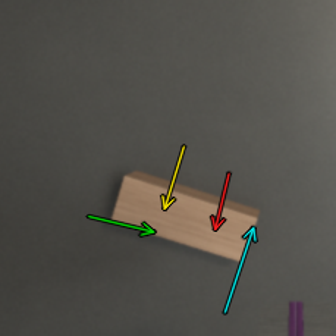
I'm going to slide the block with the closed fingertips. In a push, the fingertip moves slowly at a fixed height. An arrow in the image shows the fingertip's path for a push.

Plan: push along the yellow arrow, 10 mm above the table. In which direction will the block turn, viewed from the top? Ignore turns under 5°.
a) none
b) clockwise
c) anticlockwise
c
